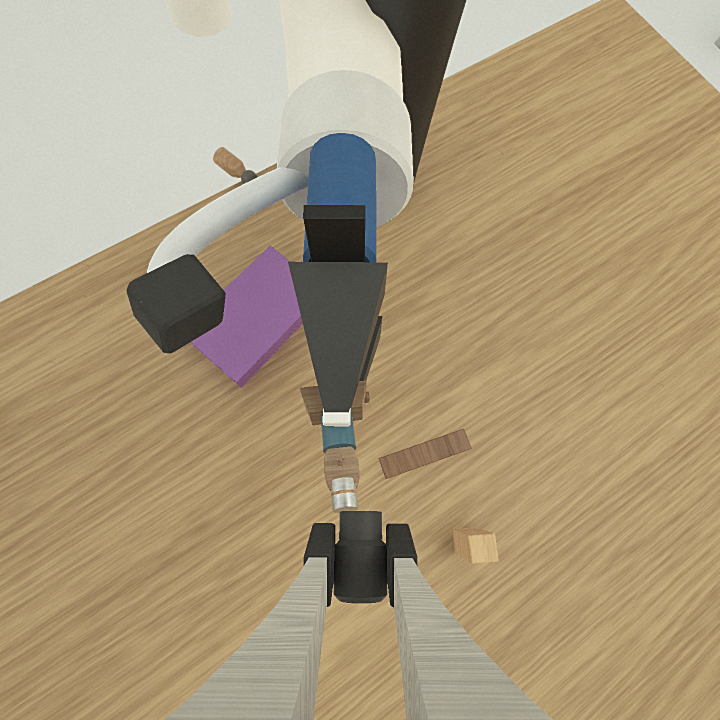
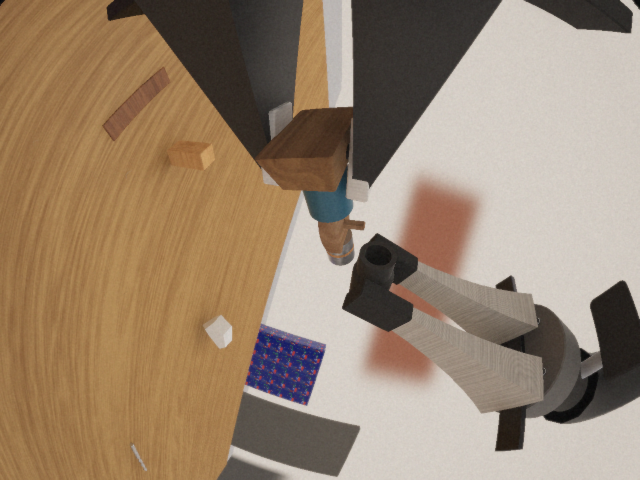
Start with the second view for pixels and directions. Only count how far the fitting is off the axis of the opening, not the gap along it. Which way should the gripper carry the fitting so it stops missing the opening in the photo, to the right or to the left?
It should carry it to the right.
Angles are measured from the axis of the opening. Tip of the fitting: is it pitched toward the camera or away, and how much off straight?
Away, 6°
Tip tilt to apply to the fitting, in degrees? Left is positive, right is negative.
+10°
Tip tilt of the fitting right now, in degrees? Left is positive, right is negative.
-10°
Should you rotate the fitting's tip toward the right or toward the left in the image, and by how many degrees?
Toward the left, 10°
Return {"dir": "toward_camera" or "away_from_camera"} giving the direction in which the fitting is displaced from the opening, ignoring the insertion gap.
{"dir": "toward_camera"}
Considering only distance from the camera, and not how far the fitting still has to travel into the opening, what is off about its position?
It is too close to the camera
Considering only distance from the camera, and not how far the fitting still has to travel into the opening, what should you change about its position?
Move it farther from the camera
